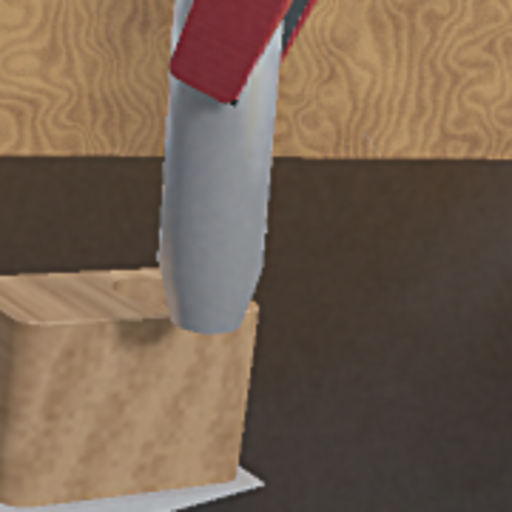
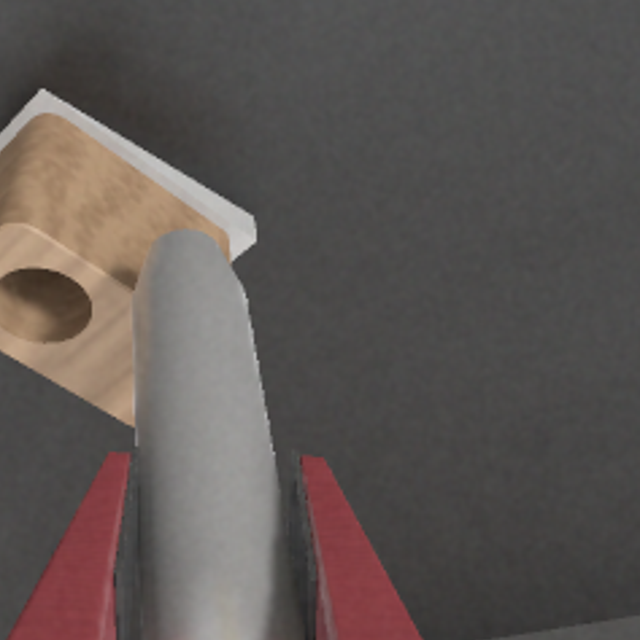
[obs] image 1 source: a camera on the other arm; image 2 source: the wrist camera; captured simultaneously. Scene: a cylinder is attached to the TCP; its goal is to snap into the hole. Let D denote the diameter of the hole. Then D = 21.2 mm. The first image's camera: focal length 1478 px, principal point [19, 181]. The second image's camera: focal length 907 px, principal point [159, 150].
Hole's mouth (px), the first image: [160, 290]
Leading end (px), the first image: [205, 320]
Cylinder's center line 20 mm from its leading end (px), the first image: [212, 224]
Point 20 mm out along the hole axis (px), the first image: [170, 202]
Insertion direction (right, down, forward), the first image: [-0.09, 0.97, 0.21]
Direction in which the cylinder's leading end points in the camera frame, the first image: [-0.03, 0.96, 0.29]
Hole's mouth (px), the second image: [40, 306]
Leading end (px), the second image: [183, 257]
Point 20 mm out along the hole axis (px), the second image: [23, 383]
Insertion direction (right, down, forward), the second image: [0.05, -0.57, 0.82]
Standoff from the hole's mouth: 4.4 mm
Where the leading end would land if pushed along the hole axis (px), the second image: [184, 242]
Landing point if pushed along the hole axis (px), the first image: [203, 341]
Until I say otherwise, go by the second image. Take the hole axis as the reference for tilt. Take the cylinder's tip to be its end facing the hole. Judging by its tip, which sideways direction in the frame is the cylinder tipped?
Left
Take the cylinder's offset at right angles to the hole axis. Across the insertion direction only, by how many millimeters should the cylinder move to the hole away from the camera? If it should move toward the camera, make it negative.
+22.0 mm
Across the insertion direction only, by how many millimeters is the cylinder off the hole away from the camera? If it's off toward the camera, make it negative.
-22.0 mm
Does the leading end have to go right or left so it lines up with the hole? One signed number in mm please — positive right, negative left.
-26.2
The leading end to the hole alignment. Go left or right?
Left
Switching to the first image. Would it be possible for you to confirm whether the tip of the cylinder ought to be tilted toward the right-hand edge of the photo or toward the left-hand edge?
It ought to be tilted toward the left-hand edge.
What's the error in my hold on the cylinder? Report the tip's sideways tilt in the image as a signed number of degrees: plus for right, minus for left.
3°
